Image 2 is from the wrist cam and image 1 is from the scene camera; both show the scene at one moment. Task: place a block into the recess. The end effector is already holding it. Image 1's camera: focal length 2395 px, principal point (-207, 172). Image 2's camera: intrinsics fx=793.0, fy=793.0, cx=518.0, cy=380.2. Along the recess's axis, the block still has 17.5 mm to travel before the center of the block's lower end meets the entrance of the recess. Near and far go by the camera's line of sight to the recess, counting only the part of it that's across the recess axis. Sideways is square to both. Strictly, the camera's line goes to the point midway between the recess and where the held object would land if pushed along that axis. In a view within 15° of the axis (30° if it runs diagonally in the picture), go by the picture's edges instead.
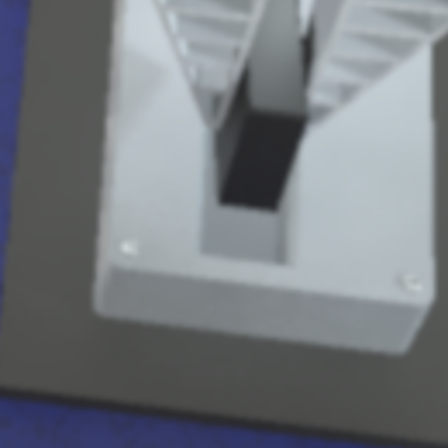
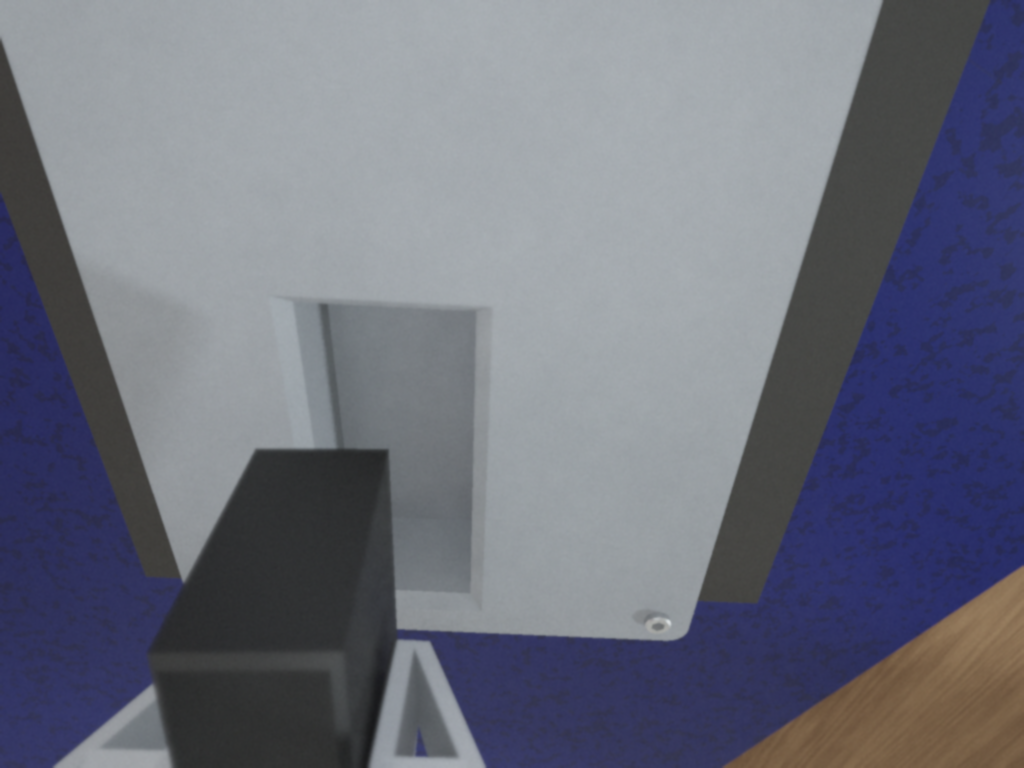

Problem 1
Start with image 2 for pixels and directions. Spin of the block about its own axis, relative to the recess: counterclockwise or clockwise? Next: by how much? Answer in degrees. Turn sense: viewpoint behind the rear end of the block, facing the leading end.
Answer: 1° counterclockwise

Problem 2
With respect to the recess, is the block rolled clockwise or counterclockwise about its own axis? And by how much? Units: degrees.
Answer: 1° counterclockwise

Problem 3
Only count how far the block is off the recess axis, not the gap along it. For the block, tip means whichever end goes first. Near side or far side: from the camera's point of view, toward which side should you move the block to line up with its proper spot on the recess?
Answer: Near side

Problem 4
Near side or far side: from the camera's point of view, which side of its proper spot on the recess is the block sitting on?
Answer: Far side

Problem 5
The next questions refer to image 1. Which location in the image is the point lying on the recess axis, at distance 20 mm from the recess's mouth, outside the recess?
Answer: (263, 122)

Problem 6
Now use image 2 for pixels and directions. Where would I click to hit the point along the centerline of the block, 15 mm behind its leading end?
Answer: (314, 703)

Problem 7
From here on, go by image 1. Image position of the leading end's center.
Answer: (242, 144)

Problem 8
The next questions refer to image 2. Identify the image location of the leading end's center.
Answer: (338, 609)

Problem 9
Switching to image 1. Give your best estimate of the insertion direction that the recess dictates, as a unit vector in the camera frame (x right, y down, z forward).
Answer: [-0.03, 0.52, 0.85]

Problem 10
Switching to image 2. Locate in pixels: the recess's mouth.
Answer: (393, 479)

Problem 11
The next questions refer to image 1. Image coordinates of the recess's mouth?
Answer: (248, 164)

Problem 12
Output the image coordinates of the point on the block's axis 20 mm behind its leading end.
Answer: (261, 85)

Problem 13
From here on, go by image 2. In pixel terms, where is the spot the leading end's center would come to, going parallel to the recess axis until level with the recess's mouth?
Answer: (361, 506)

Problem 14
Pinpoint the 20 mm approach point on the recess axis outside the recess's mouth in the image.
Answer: (369, 600)

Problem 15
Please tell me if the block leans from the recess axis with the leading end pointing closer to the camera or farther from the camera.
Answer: farther

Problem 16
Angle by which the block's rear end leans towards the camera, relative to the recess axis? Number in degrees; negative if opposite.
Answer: 14

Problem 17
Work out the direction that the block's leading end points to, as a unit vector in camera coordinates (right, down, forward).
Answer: [-0.04, -0.42, 0.91]

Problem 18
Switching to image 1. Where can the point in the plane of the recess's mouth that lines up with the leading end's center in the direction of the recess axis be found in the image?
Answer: (229, 180)

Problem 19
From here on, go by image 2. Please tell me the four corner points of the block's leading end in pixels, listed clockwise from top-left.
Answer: (266, 451), (382, 451), (396, 740), (301, 741)

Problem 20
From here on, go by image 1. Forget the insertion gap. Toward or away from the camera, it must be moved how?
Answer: Away from the camera

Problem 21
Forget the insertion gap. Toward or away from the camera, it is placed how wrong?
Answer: Too much toward the camera
